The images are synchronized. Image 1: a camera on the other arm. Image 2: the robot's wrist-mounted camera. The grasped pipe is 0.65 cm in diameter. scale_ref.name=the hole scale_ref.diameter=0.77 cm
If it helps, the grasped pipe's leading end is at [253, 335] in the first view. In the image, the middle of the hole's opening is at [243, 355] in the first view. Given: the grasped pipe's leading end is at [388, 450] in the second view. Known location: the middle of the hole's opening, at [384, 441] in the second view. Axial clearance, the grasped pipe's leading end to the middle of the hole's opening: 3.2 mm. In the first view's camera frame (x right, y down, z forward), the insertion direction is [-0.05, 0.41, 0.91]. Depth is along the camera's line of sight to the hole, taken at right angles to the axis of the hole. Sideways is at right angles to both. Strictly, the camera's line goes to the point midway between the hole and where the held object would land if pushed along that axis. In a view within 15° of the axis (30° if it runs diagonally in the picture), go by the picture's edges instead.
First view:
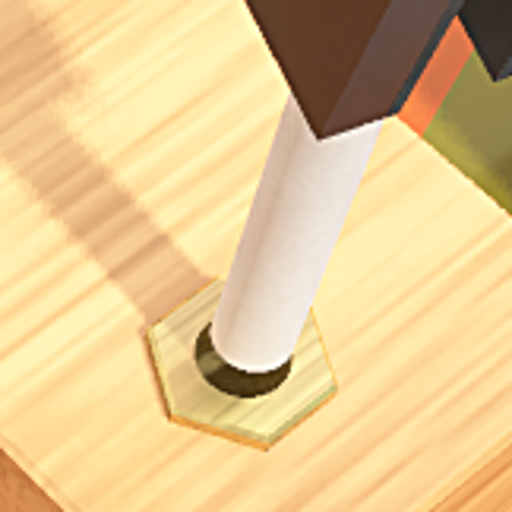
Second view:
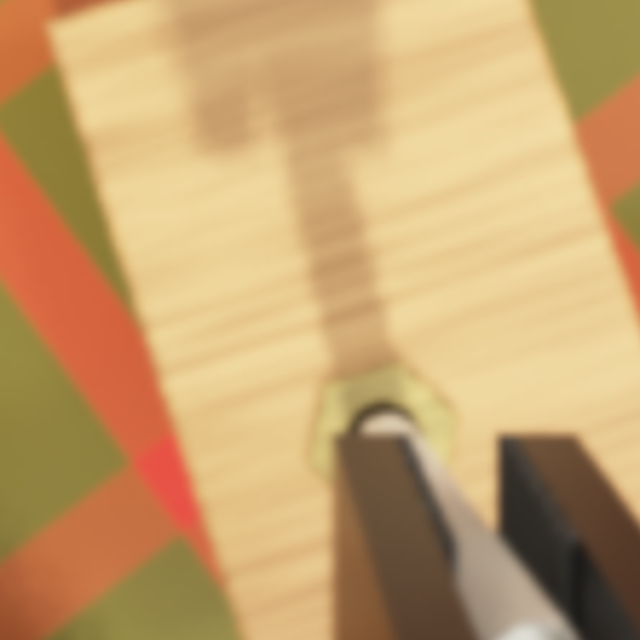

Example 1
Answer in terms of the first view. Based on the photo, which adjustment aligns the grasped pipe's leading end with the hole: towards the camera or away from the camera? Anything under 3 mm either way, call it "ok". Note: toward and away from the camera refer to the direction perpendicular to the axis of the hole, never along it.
ok

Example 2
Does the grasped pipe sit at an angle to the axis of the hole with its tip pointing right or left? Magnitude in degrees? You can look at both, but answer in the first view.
0°

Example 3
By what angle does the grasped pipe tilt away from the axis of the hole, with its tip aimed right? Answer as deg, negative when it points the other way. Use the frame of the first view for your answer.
0

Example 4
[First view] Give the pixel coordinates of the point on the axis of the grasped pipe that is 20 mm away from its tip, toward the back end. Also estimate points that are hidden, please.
[312, 173]

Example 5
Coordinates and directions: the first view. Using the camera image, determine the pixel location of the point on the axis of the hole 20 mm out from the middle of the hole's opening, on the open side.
[300, 199]

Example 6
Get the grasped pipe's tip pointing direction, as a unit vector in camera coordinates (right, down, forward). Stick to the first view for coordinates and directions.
[-0.05, 0.41, 0.91]

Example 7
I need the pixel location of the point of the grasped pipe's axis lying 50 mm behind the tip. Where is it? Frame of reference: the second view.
[477, 588]

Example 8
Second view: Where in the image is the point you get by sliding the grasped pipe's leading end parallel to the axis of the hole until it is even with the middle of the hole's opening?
[384, 444]

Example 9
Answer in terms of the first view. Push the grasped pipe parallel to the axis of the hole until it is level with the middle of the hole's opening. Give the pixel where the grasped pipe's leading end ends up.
[244, 358]
